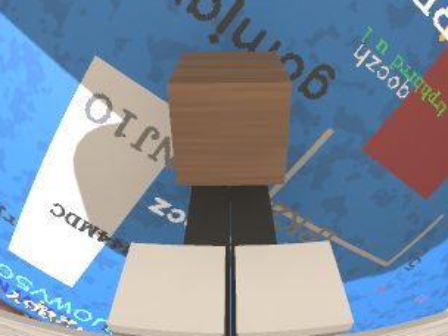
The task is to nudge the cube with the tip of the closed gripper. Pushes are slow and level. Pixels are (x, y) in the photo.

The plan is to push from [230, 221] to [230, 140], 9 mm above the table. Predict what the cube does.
It slides along with almost no turn.
